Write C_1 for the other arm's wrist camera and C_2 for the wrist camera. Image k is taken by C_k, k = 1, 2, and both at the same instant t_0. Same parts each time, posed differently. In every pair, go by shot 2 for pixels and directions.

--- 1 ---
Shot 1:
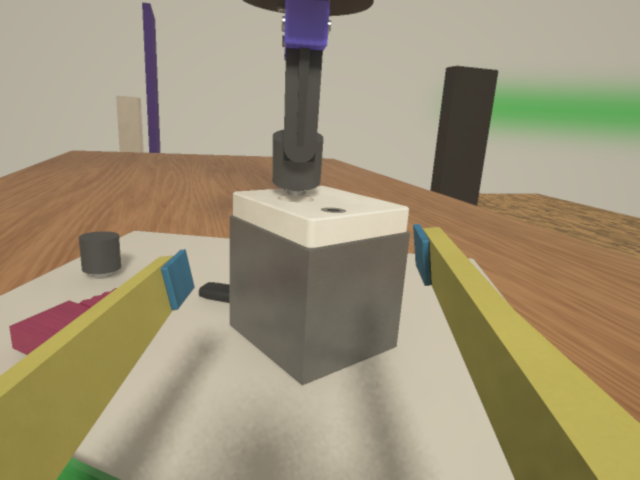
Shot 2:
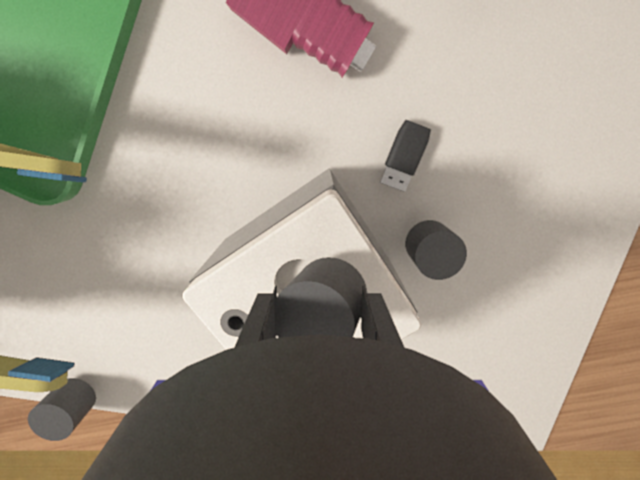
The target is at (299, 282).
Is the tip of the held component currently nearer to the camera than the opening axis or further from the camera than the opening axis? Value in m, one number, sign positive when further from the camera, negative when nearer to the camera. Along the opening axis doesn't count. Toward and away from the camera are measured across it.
0.000

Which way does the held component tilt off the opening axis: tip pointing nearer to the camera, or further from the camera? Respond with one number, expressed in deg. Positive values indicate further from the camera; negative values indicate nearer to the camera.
1

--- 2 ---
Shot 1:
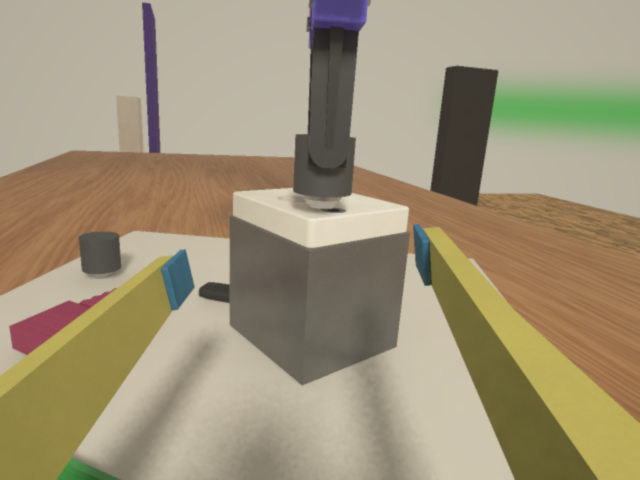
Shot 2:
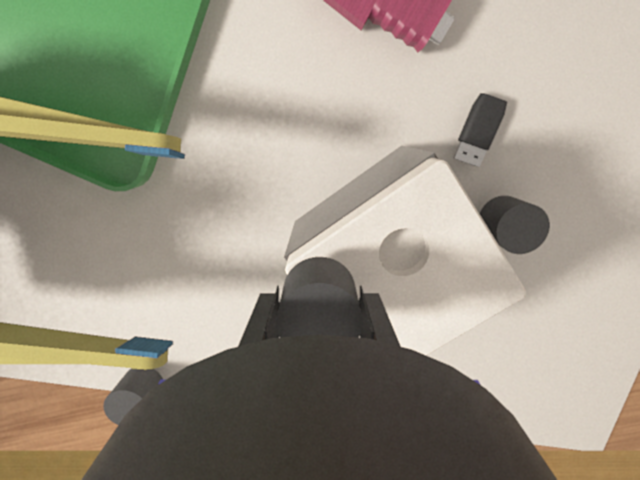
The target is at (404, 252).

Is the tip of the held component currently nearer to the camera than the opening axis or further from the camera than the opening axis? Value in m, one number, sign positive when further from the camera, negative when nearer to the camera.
0.002
